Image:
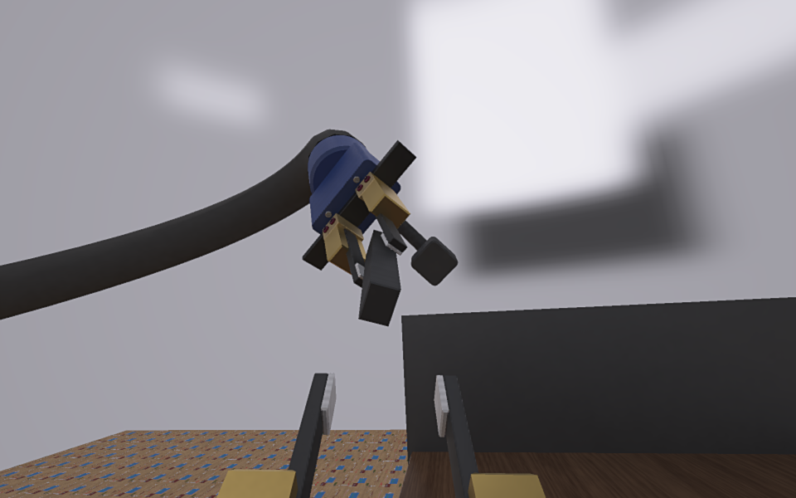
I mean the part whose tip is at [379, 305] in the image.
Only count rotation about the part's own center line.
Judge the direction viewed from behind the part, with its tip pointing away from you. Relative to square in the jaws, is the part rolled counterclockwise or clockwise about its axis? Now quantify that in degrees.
clockwise, 23°

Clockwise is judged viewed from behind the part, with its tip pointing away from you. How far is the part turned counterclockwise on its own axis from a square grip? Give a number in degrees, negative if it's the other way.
-23

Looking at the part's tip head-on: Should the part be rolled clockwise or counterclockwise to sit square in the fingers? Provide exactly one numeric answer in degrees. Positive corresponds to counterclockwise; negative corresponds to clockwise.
-23
